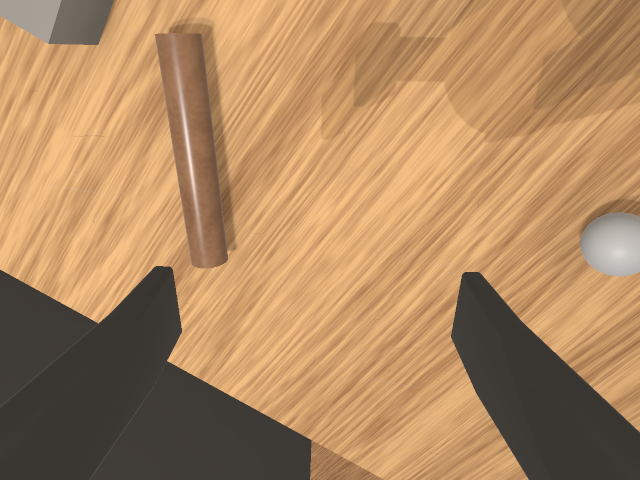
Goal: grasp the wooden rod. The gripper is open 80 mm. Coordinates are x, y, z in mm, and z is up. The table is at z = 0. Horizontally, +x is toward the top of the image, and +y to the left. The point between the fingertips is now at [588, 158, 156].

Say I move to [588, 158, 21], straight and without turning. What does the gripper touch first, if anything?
Nothing

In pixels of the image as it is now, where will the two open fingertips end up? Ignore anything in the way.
[252, 174] and [389, 176]

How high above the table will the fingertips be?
21 mm

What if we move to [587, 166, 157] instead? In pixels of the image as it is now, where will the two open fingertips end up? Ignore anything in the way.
[149, 306] and [429, 312]

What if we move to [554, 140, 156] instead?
[250, 393] and [498, 398]
